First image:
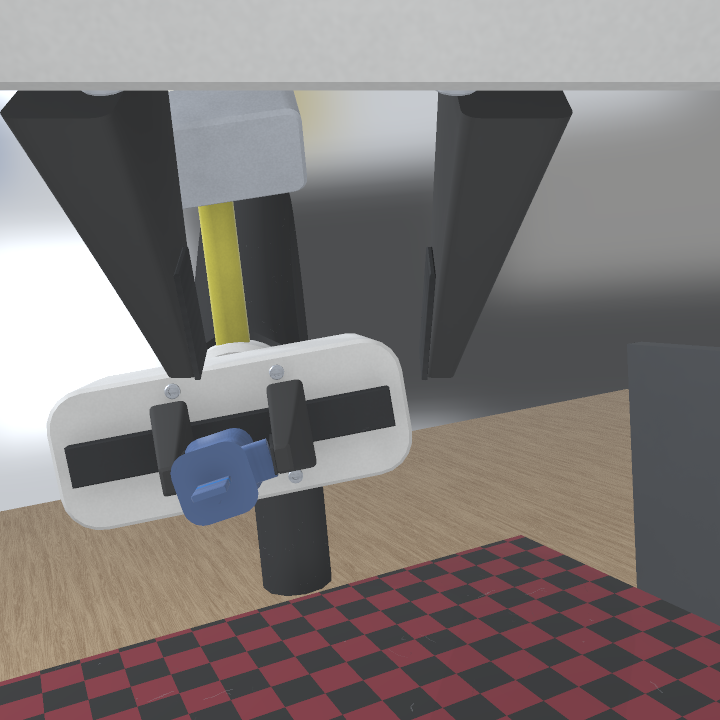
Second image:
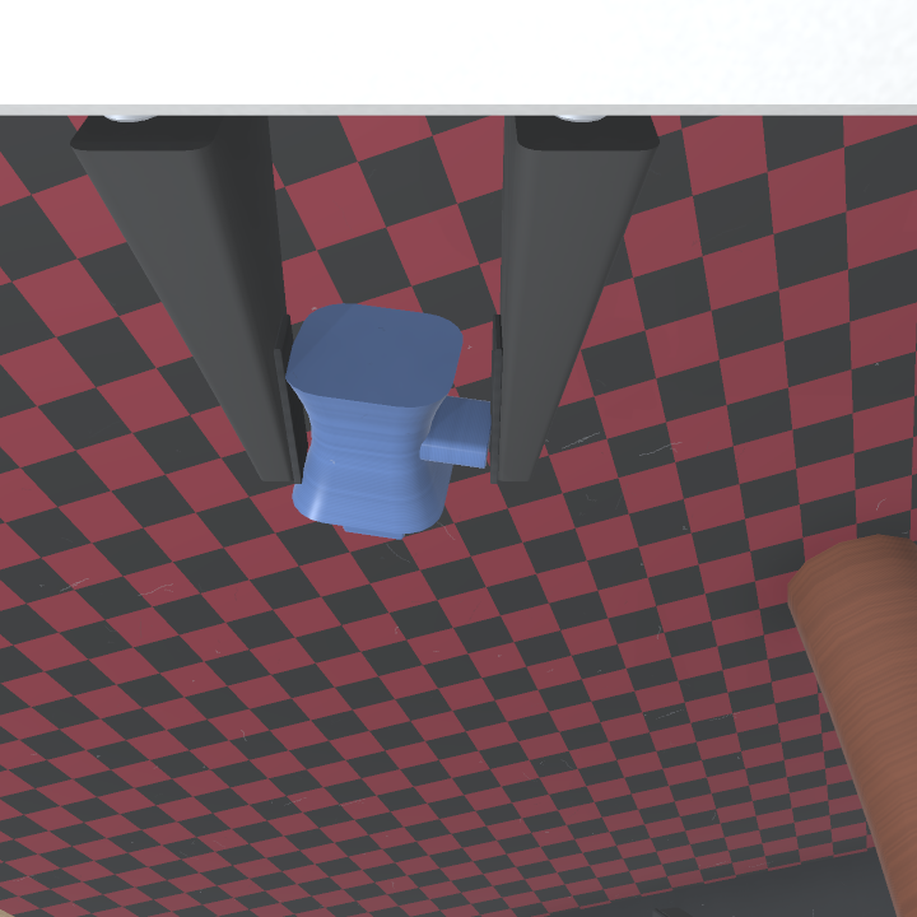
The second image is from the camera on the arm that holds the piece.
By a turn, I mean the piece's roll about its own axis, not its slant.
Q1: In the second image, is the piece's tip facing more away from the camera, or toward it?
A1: Away

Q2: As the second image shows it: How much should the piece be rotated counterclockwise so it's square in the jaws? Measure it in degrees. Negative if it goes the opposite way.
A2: 8.0

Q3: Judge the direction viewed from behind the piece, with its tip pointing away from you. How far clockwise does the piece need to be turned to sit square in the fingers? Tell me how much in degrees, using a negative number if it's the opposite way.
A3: -8.0
